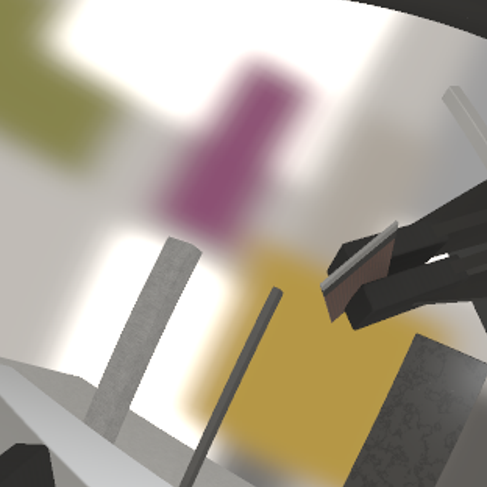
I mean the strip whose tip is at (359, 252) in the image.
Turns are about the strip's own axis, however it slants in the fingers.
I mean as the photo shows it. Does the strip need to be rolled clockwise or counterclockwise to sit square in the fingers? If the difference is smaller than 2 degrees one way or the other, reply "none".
Clockwise
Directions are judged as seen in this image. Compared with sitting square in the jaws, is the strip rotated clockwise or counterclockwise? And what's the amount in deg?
17 degrees counterclockwise
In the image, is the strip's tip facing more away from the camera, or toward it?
Toward
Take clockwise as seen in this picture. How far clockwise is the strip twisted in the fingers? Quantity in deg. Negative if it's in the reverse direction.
-17
